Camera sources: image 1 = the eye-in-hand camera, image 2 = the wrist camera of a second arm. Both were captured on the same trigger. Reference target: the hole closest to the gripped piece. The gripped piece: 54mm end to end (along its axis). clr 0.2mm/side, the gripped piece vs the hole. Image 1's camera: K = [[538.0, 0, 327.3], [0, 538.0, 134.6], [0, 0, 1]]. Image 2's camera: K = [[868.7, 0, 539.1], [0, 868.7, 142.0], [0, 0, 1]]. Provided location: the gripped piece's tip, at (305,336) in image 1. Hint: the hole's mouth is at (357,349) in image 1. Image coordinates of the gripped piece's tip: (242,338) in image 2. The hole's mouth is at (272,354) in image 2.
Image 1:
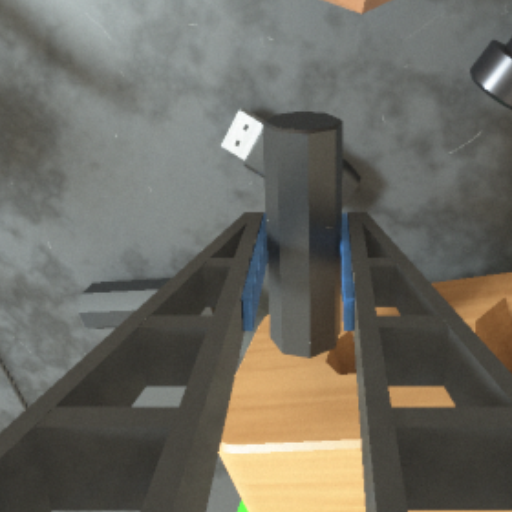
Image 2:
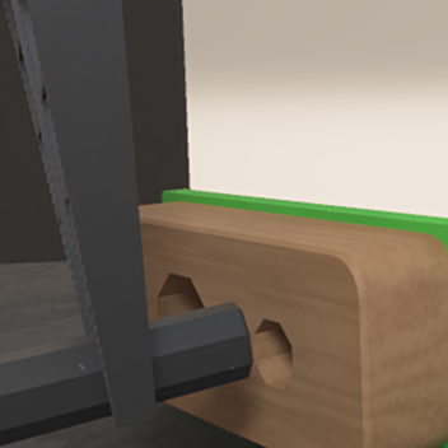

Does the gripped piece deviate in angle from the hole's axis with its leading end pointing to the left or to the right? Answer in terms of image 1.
left
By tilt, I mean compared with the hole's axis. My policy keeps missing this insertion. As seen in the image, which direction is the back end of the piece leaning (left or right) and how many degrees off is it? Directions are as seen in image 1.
Right, 18 degrees
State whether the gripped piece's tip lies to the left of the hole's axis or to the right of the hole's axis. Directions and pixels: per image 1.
left
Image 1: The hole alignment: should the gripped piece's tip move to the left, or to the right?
right
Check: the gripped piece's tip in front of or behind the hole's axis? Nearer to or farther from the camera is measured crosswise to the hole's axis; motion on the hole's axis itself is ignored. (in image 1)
in front
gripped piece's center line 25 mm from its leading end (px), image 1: (304,243)
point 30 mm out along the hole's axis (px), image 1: (321,252)
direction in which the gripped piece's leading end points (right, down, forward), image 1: [0.00, 0.96, 0.29]
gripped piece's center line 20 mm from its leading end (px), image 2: (146,362)
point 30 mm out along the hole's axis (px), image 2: (150,387)
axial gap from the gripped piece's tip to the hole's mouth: 12.5 mm
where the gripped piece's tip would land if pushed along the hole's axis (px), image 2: (291,326)
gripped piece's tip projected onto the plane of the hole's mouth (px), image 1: (321,376)
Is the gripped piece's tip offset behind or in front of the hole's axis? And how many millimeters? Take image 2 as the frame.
in front, 10.2 mm
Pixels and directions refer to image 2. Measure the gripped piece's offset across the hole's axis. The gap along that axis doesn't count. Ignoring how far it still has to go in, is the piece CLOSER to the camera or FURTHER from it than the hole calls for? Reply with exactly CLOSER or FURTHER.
CLOSER
